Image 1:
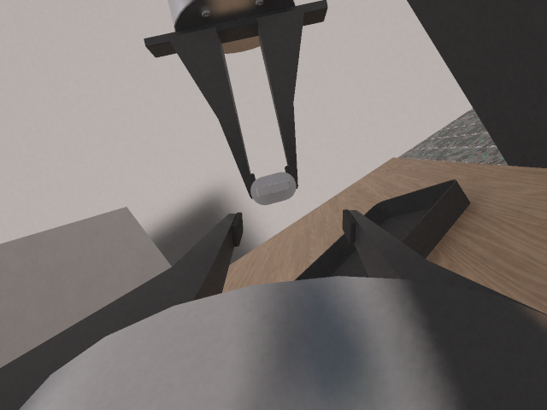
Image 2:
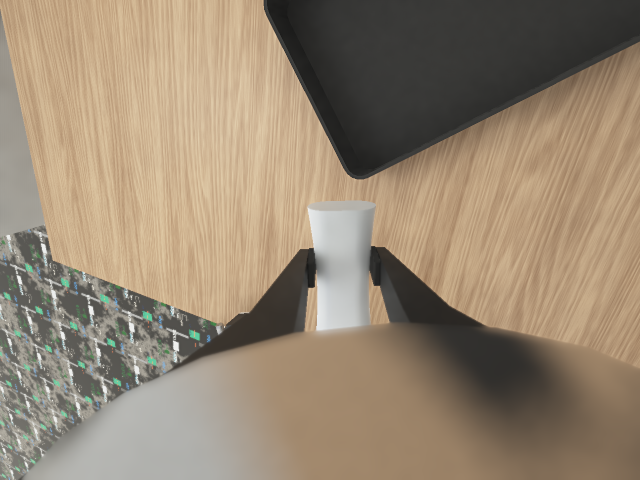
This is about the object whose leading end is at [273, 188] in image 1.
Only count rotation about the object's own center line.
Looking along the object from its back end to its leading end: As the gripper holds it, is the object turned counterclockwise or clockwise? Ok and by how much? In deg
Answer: clockwise, 3 degrees
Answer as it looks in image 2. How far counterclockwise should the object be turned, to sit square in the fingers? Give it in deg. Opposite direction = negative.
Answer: 3
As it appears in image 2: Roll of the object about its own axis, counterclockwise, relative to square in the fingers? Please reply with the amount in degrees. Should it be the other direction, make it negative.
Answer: -3
